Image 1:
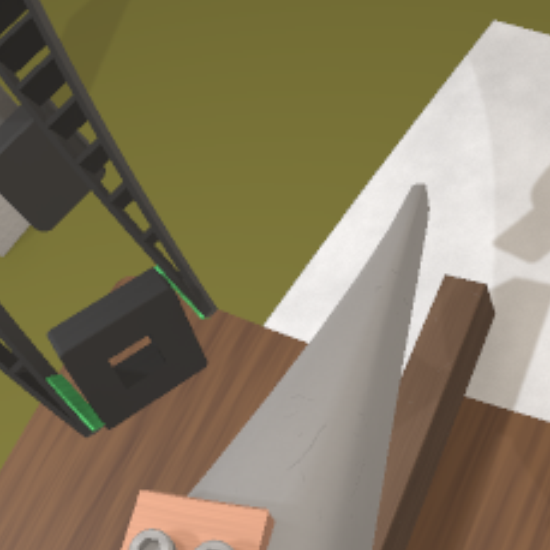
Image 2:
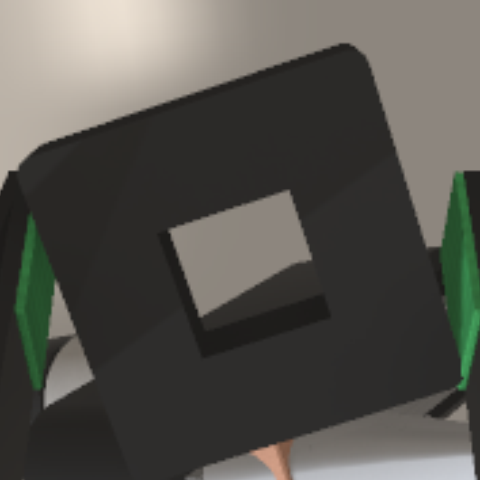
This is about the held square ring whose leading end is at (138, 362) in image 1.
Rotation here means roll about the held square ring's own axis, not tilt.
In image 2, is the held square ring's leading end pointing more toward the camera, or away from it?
away
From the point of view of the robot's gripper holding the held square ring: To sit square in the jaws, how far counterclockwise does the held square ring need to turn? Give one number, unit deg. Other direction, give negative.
-18
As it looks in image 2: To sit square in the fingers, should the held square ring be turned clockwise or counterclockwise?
clockwise
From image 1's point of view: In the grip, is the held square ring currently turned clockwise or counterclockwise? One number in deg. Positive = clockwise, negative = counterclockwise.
+18
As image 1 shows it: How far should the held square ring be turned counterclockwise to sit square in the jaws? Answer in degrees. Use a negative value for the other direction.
+18
